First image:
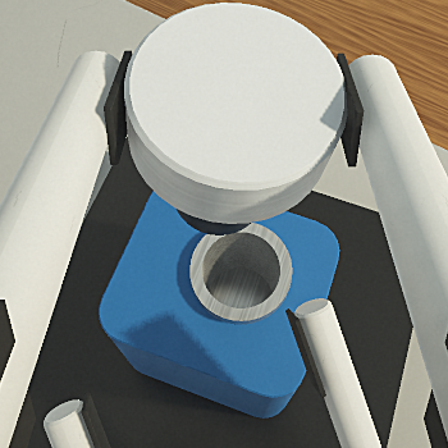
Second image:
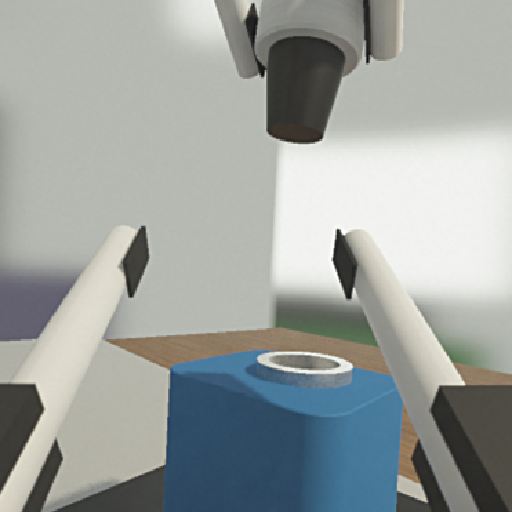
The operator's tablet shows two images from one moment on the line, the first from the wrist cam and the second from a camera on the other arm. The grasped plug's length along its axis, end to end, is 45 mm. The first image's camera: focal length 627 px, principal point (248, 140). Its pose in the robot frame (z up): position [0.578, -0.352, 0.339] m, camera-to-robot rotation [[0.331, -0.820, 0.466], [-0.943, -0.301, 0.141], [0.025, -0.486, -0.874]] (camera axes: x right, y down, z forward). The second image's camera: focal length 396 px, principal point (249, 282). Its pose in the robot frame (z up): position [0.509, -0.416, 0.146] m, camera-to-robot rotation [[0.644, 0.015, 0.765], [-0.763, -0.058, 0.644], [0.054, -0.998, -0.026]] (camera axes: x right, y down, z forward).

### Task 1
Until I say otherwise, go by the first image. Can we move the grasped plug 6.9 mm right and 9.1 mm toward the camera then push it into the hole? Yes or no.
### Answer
No. That move goes the wrong way. Tilt the grasped plug's back end 6 deg left, pivoting on its bottom. Shift the grasped plug 6.9 mm right and 9.1 mm away from the camera. Then guide it straight in.
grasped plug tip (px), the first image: (218, 192)
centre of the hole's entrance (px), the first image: (241, 269)
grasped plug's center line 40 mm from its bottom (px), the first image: (235, 101)
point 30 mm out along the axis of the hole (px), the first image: (242, 241)
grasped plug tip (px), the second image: (294, 134)
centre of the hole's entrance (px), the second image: (304, 361)
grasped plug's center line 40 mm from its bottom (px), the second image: (311, 29)
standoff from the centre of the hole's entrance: 89.1 mm
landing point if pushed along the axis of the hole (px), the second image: (281, 363)
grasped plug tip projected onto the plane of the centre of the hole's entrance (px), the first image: (222, 293)
